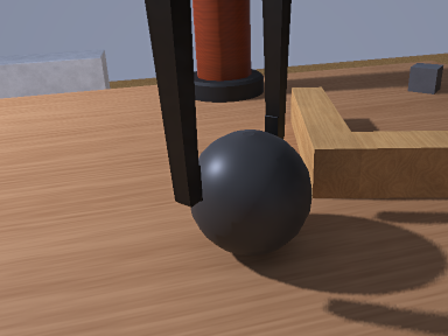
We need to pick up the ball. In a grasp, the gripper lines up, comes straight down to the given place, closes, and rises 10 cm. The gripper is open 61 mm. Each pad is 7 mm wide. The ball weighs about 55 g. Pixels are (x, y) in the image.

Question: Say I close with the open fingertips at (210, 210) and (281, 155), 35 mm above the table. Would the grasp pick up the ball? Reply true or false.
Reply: true
